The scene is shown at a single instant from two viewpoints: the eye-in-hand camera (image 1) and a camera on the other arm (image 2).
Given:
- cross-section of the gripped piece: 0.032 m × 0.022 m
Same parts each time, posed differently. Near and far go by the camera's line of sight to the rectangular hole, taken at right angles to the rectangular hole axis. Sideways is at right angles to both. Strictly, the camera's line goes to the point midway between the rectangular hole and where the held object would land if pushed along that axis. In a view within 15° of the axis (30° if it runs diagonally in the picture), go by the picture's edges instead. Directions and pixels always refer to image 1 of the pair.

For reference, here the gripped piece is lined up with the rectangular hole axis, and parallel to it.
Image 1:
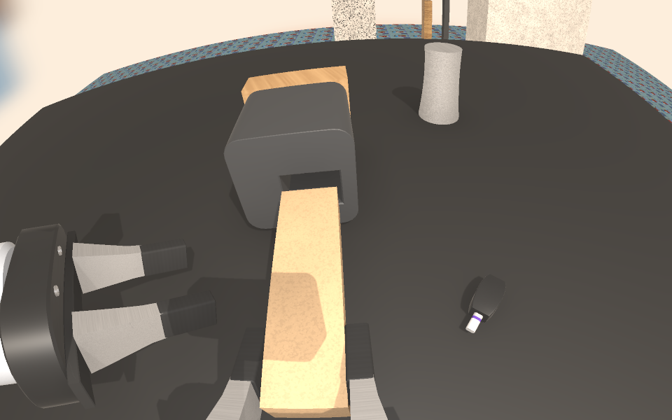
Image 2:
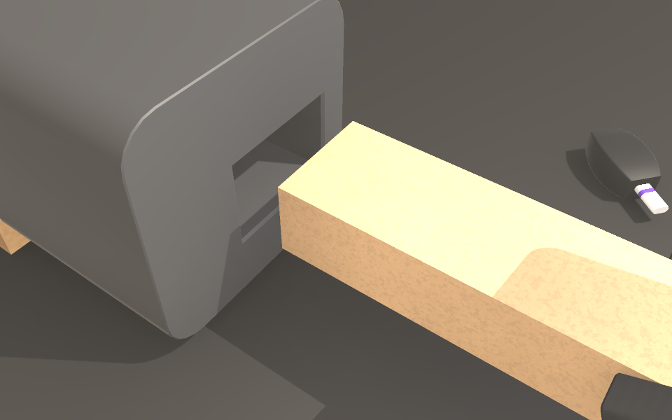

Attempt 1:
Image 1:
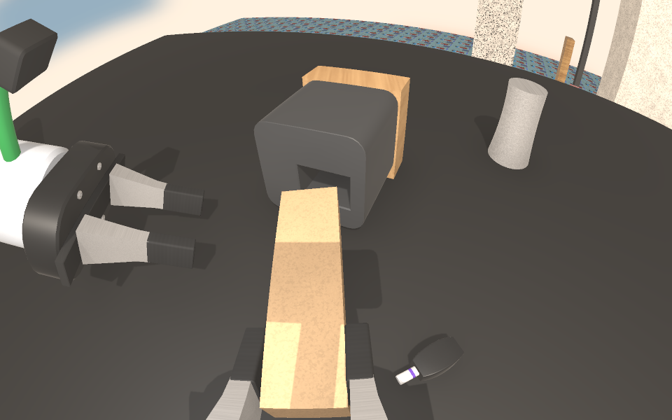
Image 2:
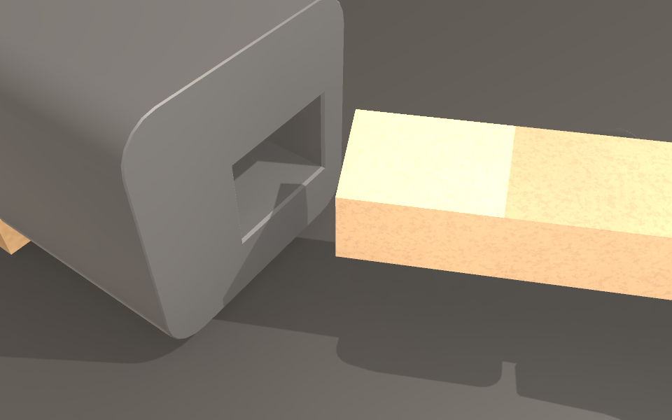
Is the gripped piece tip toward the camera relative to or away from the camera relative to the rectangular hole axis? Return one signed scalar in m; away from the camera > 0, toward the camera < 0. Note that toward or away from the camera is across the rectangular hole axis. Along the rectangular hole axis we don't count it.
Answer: -0.0041

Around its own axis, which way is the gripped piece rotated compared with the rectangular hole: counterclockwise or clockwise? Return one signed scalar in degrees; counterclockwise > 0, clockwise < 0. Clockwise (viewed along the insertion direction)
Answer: 3

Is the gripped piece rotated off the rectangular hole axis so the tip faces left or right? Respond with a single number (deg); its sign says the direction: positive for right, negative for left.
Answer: -22

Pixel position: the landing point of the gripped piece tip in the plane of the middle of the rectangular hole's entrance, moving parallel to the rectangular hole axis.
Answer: (325, 183)

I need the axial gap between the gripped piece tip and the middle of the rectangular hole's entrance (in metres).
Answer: 0.0193 m
